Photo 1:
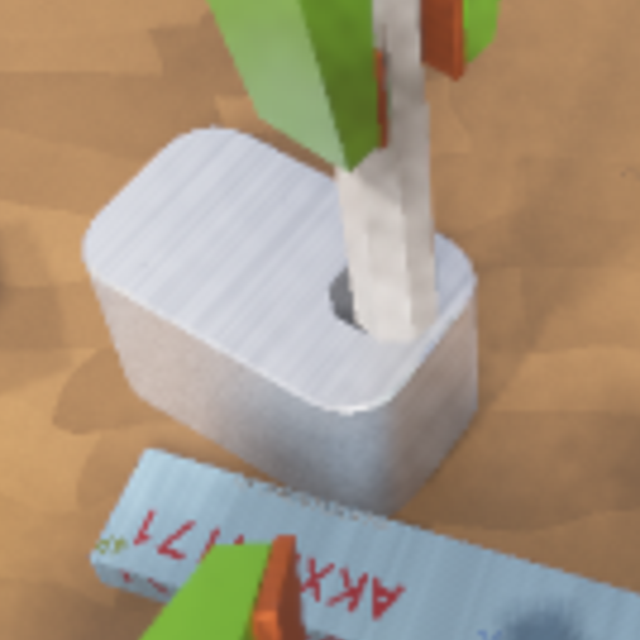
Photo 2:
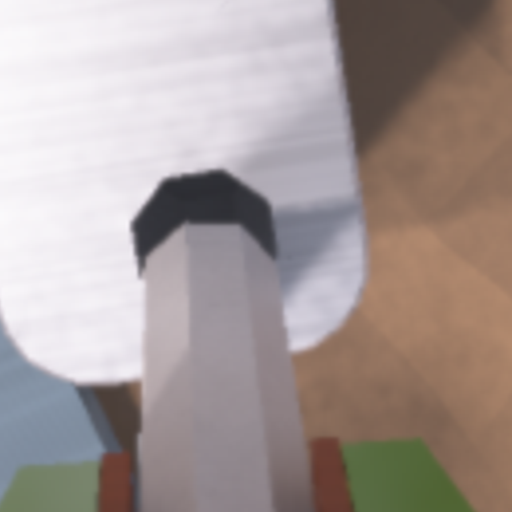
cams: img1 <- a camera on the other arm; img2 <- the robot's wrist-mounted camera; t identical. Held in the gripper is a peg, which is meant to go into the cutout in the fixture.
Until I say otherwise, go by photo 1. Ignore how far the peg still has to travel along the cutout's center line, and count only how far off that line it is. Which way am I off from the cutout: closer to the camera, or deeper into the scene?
Closer to the camera.
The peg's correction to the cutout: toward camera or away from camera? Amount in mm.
Away from camera, 3.0 mm.
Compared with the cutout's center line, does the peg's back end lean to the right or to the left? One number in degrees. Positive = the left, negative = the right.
0
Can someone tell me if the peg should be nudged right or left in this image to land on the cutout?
It should be nudged left.
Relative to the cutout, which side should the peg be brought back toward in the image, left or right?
Left
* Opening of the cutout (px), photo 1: (373, 293)
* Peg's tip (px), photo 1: (397, 307)
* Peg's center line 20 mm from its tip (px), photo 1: (389, 225)
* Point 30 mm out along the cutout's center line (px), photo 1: (358, 165)
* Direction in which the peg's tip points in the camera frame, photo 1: [0.00, 0.61, 0.79]
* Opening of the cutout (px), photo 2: (204, 239)
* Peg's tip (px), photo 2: (209, 286)
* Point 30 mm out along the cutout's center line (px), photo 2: (212, 364)
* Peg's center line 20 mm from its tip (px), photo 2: (215, 370)
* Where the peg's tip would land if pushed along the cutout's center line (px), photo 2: (209, 286)
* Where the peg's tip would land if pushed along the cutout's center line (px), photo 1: (397, 307)
